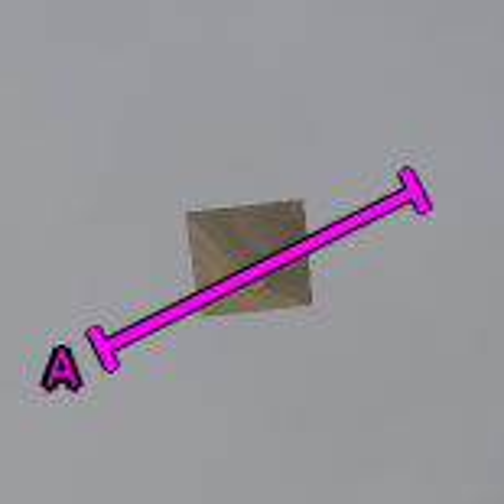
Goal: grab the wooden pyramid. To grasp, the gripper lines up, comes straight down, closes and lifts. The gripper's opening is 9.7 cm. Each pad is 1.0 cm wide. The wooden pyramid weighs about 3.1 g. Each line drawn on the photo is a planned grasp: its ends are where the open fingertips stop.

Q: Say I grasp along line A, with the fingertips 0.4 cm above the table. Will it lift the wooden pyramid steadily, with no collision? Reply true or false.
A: false
